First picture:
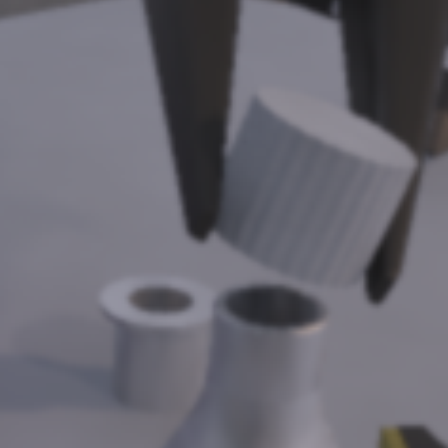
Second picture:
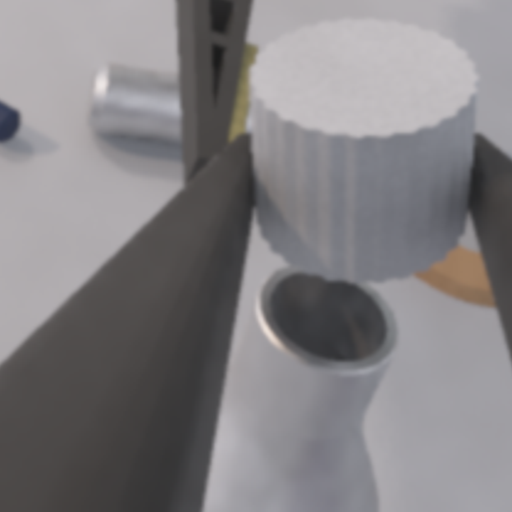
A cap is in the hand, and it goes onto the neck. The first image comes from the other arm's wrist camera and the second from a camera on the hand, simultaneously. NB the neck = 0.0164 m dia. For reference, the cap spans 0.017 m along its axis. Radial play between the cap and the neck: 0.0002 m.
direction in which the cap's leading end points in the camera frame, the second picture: [0.00, 0.84, 0.54]
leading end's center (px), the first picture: (282, 243)
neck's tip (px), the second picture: (329, 314)
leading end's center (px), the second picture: (361, 212)
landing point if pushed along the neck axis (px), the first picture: (274, 319)
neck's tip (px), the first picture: (272, 306)
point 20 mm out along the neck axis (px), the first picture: (286, 170)
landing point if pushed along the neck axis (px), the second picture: (330, 287)
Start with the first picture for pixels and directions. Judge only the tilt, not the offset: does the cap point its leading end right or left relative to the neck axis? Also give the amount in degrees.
left, 17°
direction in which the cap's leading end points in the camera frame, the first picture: [-0.36, 0.80, 0.47]
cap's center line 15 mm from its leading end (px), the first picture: (329, 142)
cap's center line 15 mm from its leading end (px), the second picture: (363, 94)
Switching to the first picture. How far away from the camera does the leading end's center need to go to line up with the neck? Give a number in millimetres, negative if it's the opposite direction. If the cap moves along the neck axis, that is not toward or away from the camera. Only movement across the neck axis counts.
4.3
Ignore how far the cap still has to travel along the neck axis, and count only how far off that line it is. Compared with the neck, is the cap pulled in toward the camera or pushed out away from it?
Pulled in
